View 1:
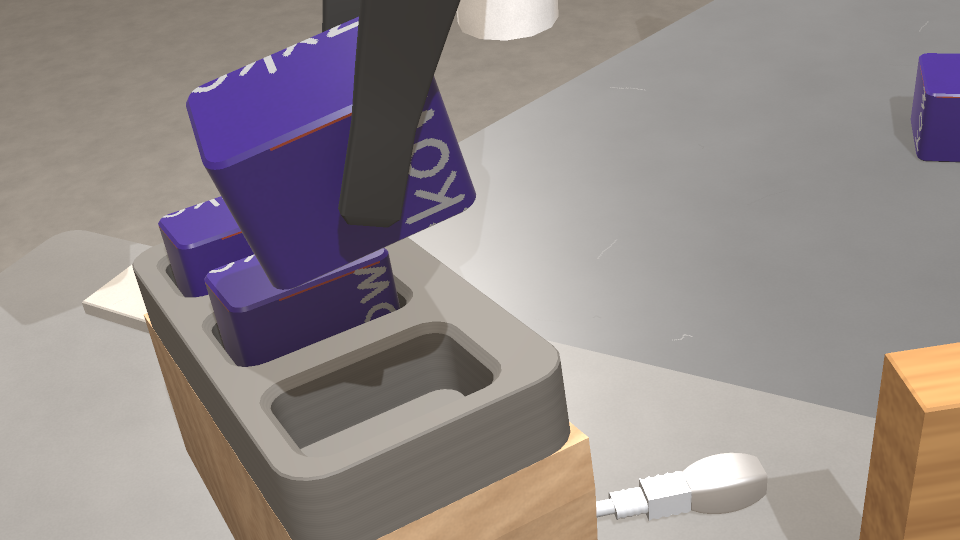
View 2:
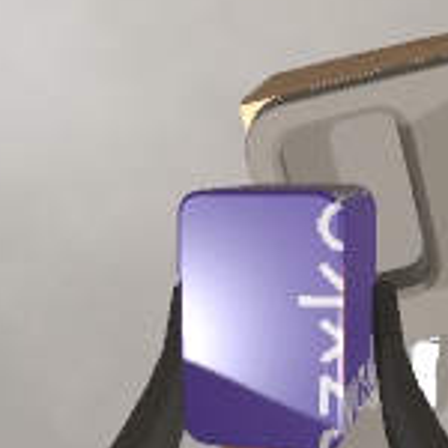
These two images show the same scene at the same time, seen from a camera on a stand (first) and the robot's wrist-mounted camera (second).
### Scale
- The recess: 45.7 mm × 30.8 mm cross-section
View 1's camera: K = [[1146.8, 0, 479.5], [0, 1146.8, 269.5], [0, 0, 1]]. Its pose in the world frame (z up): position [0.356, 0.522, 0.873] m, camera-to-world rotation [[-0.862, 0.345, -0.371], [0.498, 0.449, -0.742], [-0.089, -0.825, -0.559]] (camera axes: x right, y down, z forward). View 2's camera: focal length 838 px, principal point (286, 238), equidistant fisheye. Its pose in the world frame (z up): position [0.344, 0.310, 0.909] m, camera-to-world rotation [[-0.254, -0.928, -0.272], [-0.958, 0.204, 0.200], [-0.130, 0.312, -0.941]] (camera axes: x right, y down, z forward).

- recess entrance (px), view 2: (358, 213)
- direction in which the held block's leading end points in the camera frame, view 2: [0.26, -0.09, 0.96]
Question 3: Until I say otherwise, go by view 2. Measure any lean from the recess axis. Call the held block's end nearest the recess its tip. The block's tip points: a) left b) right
b
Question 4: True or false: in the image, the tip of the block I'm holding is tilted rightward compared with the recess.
True
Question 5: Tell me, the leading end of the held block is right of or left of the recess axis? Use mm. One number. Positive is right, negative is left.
-13.4
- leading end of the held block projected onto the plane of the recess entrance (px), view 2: (304, 226)
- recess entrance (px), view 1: (379, 383)
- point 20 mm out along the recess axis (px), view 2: (364, 236)
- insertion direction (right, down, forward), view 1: [0.15, 0.87, 0.46]
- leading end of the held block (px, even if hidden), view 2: (306, 293)
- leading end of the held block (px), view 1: (362, 210)
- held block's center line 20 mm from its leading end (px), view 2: (278, 311)
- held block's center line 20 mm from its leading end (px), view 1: (326, 132)
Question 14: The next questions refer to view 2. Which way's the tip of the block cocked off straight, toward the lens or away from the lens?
Away
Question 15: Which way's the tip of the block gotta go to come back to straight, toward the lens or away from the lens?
Toward
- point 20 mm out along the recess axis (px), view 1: (362, 306)
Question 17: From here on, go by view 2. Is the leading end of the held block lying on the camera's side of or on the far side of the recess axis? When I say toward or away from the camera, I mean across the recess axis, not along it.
far side
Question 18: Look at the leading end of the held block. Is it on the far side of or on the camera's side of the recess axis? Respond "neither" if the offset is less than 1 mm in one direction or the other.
far side
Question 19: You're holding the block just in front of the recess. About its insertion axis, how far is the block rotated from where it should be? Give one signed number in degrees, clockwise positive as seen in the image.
+13°
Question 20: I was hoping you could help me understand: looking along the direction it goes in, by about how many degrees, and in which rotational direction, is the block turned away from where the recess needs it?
13° clockwise
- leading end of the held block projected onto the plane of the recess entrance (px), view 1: (405, 411)
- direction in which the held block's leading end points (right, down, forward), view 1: [0.26, 0.68, 0.69]
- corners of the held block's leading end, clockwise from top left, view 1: (254, 215), (436, 134), (477, 205), (280, 294)
